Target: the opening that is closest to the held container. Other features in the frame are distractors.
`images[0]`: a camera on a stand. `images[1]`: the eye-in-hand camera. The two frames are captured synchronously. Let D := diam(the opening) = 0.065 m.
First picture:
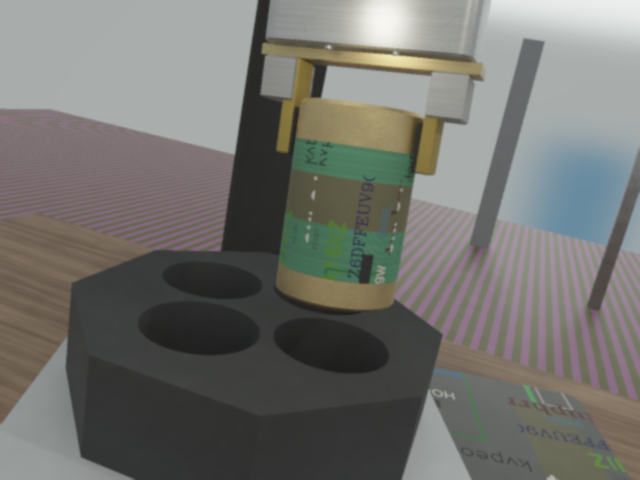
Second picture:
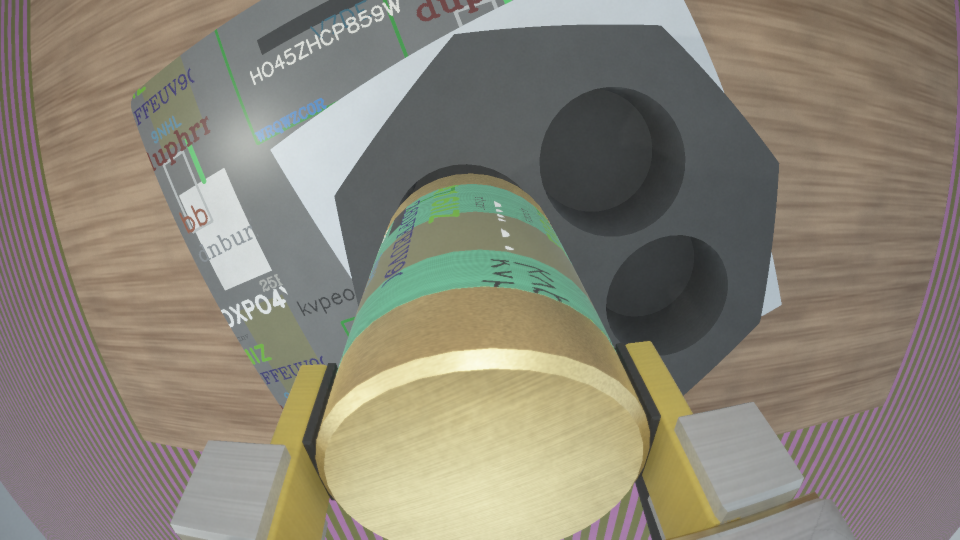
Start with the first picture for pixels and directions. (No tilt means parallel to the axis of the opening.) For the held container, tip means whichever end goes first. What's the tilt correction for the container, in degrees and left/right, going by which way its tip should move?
2.7° left
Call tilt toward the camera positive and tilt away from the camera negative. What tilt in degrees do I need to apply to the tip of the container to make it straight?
-6.3°
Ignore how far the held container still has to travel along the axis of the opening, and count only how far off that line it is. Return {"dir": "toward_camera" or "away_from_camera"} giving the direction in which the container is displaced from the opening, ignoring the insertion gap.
{"dir": "toward_camera"}
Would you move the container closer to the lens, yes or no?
No
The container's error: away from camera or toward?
Toward the camera.
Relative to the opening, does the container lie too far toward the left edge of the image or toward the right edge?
It lies too far toward the left edge.
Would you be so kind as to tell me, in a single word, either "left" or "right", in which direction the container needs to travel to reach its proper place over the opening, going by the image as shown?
right
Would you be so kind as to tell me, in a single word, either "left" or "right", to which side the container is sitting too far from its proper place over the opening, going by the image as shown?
left
